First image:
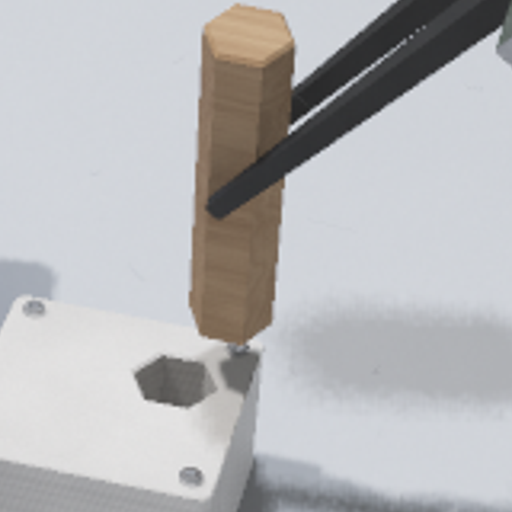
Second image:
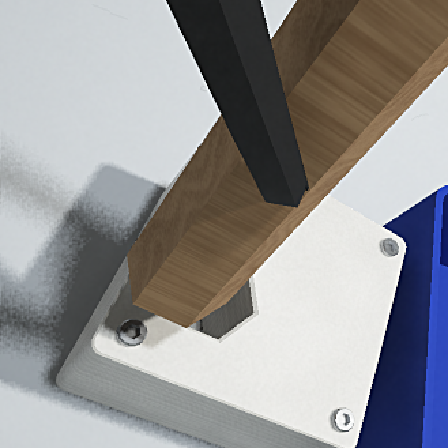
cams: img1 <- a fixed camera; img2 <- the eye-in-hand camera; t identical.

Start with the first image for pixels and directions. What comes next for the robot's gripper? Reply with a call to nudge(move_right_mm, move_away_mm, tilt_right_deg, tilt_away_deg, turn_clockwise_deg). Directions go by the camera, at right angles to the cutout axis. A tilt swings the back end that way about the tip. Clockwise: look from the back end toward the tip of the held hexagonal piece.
nudge(-10.9, -5.7, 1, 12, -1)
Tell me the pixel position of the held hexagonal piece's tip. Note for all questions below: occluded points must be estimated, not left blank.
(230, 316)
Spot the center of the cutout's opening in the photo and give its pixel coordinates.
(175, 379)
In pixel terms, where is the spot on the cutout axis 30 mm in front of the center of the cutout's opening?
(183, 271)
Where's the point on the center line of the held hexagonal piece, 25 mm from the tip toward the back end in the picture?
(235, 240)
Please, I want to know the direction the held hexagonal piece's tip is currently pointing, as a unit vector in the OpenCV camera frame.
[0.03, 0.66, 0.75]
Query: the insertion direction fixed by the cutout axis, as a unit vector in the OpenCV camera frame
[-0.01, 0.80, 0.60]
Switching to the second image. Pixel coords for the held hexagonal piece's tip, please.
(176, 281)
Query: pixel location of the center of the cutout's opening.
(213, 292)
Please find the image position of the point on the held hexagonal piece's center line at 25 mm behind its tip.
(237, 205)
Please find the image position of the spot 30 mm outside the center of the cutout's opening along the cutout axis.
(275, 243)
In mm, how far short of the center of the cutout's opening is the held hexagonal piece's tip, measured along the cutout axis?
14.5 mm
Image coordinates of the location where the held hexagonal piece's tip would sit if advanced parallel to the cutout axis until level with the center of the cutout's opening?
(152, 304)
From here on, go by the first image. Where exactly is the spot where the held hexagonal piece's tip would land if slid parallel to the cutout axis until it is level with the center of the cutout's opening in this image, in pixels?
(225, 367)
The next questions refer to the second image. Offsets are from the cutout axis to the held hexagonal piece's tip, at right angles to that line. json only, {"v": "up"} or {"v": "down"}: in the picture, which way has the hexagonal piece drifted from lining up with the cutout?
{"v": "down"}
